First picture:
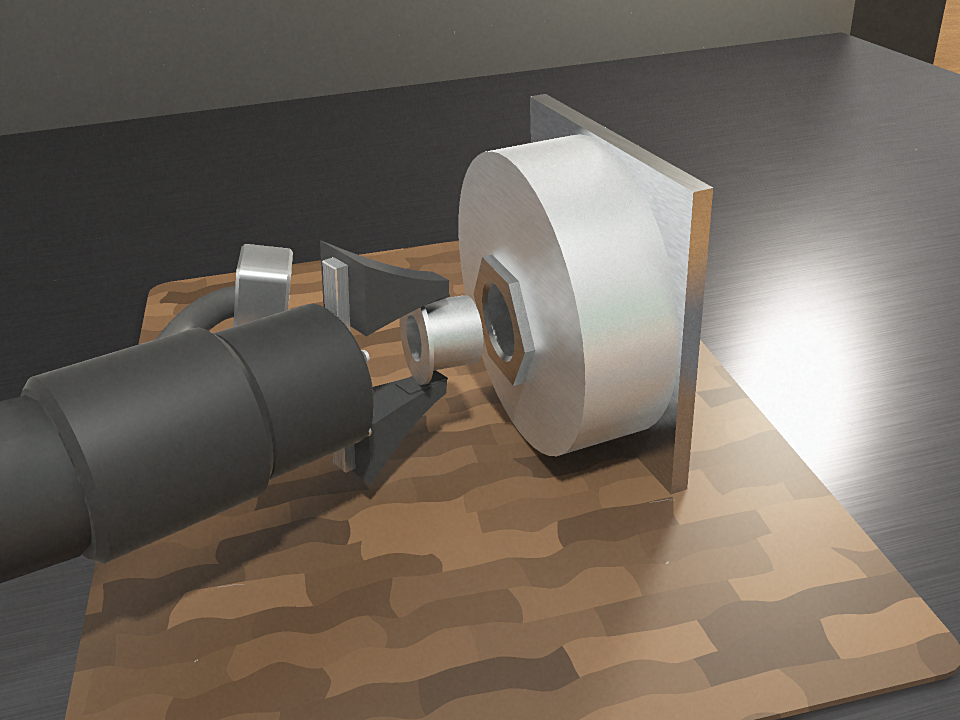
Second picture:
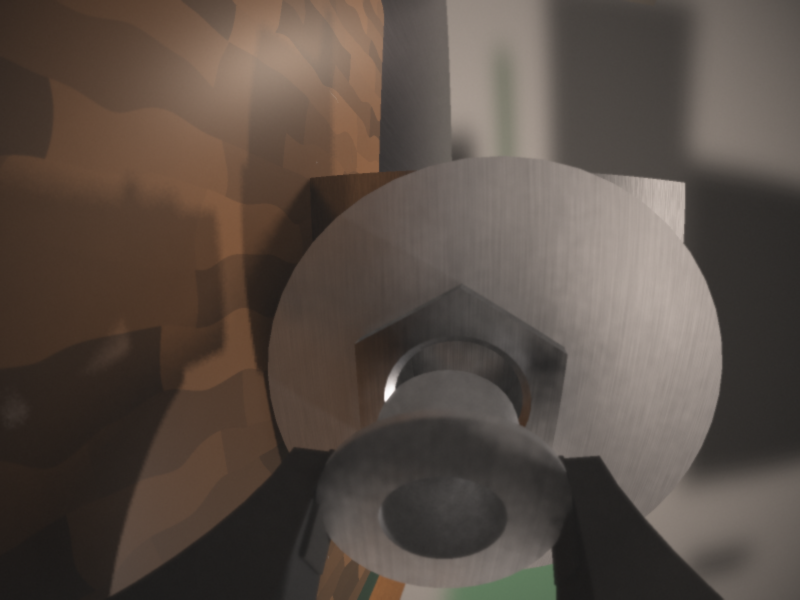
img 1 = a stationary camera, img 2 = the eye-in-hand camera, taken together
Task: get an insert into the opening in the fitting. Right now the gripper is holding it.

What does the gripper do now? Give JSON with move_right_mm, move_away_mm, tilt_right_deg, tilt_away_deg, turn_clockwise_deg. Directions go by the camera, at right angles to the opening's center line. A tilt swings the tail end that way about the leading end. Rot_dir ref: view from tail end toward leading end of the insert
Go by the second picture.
{"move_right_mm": 0.8, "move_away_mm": 0.3, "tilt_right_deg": -6, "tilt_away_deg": 1, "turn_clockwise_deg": 0}
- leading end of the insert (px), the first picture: [470, 329]
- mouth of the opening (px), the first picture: [497, 321]
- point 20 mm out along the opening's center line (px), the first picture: [456, 332]
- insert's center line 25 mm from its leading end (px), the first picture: [417, 337]
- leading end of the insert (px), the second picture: [447, 433]
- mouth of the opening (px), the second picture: [456, 405]
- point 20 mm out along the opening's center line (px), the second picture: [446, 453]
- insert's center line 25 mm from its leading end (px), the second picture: [443, 516]
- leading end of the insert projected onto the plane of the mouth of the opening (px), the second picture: [454, 404]
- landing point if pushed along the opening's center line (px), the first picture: [497, 322]
